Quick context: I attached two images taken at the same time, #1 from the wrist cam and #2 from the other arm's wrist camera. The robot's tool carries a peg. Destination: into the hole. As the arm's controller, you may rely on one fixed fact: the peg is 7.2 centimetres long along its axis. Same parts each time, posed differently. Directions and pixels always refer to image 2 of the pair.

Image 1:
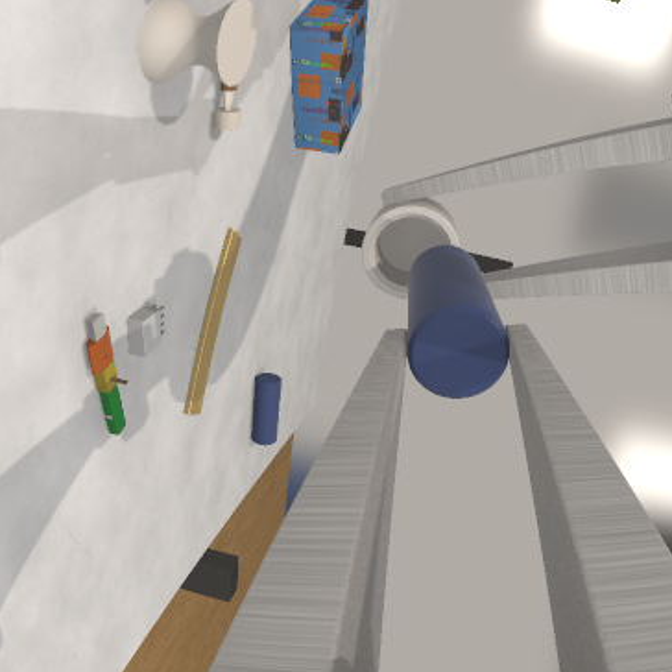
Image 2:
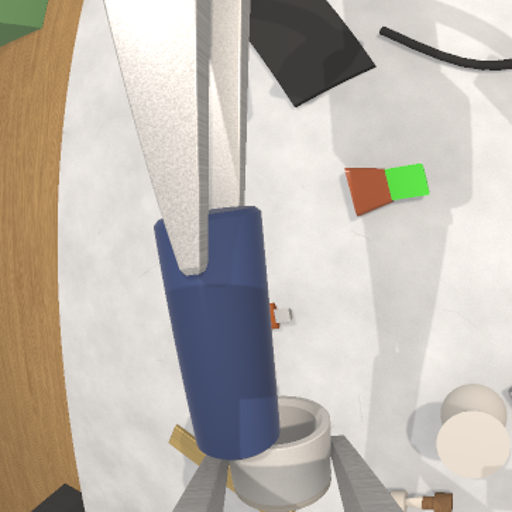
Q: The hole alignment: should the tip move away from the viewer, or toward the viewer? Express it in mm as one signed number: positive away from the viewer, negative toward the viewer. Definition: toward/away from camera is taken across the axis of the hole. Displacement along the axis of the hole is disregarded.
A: 9.5
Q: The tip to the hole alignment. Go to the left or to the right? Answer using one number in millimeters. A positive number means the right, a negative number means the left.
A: 13.6
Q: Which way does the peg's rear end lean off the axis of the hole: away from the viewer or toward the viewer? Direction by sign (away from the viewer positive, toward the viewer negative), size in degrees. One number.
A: -3
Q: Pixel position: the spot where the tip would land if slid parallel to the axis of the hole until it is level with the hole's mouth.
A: (238, 438)

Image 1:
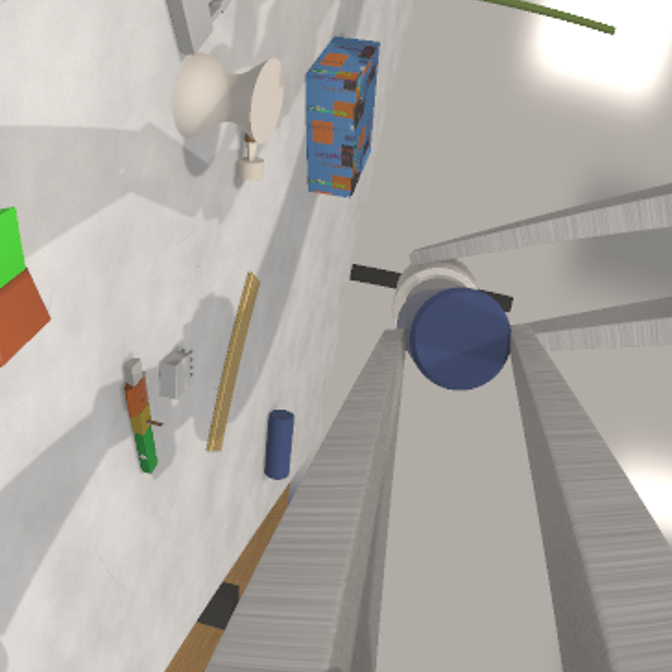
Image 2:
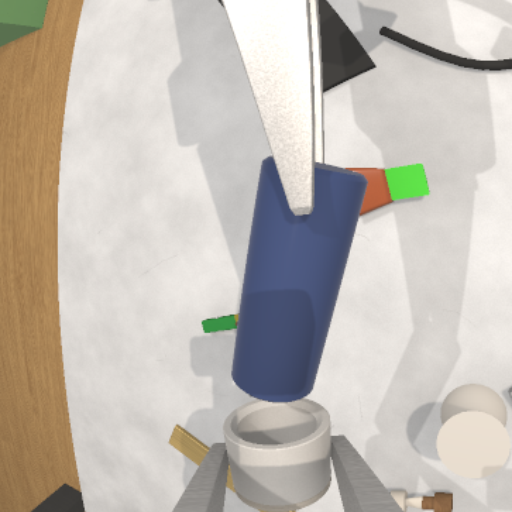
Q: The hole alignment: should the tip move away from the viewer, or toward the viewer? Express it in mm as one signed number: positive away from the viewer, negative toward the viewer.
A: -2.3
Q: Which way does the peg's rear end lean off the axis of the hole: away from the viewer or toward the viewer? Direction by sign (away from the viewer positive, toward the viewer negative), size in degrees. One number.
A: -11
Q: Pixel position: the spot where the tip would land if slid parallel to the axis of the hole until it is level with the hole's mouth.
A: (276, 416)
